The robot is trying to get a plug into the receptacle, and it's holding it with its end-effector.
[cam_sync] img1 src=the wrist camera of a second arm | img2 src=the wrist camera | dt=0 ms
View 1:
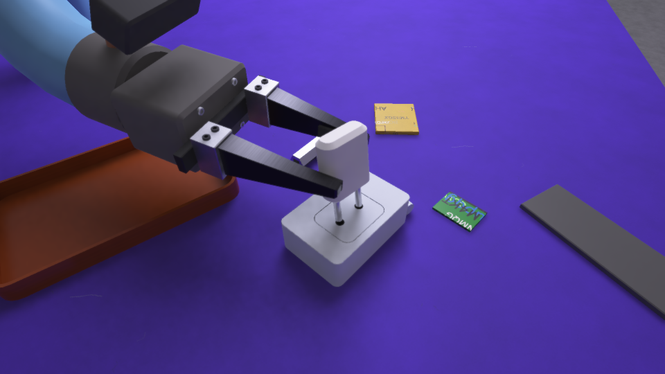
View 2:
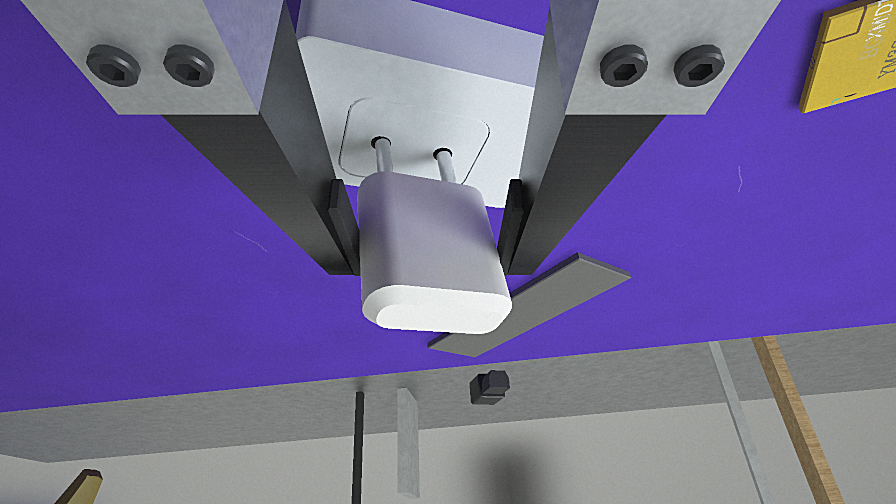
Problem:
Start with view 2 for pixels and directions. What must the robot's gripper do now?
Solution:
Tilt the plug's back end 5° to the left and 8° away from the viewer, pivoting on its tip. Roll it 3° anticlockwise, as seen from its back end. Shift the plug 0.5 mm away from the viewer. Then push it straight in.

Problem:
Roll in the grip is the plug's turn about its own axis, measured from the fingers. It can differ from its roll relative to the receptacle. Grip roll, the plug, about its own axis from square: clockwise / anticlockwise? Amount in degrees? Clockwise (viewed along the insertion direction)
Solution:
Clockwise, 20°

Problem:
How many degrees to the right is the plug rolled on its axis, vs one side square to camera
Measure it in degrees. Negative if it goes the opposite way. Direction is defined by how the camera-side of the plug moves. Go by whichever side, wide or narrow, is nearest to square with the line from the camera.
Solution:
24
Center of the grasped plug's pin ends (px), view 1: (349, 212)
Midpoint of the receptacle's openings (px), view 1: (349, 213)
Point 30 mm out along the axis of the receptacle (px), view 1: (350, 180)
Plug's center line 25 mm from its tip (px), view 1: (346, 181)
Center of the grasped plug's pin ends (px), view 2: (413, 149)
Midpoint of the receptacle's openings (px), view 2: (412, 149)
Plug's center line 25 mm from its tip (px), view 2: (423, 208)
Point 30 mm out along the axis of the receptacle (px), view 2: (414, 232)
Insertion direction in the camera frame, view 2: [-0.06, -0.85, 0.52]
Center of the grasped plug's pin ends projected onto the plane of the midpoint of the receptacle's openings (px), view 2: (413, 147)
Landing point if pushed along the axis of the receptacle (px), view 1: (349, 213)
